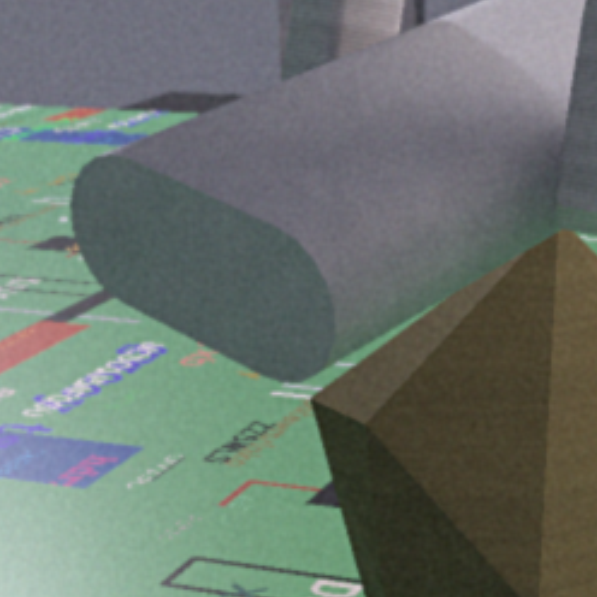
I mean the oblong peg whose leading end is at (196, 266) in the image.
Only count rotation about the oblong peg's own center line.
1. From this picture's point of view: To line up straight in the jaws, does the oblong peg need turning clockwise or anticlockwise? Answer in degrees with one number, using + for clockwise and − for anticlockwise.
-14
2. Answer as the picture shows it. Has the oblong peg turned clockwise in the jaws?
yes
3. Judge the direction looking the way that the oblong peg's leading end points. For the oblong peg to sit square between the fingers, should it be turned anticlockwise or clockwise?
clockwise
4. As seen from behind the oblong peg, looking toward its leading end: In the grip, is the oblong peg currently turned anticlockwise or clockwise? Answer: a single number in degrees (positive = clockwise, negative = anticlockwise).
-14
